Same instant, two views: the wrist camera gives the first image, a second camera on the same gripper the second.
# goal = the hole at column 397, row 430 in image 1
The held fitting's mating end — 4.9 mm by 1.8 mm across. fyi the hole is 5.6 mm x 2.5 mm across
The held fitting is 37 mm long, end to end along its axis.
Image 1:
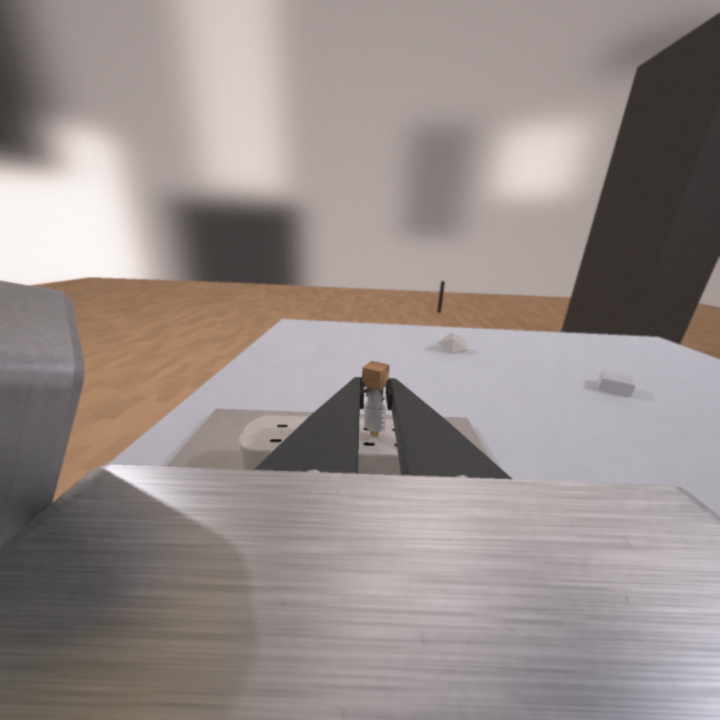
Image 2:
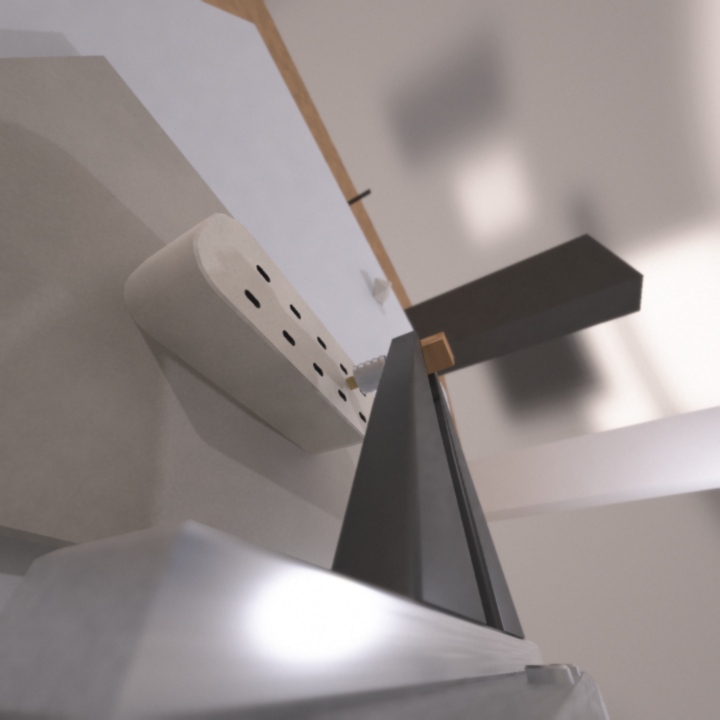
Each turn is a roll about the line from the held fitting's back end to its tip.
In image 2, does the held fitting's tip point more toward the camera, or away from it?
away
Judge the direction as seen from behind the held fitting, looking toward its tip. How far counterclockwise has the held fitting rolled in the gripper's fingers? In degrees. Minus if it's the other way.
-29
